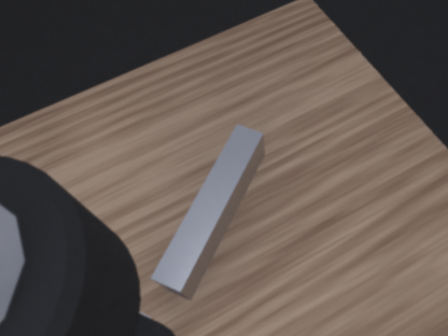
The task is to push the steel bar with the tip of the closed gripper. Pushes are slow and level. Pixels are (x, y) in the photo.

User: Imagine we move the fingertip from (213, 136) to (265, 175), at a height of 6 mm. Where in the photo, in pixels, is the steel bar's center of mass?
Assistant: (215, 208)

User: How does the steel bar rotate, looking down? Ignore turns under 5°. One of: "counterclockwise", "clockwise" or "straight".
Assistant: clockwise
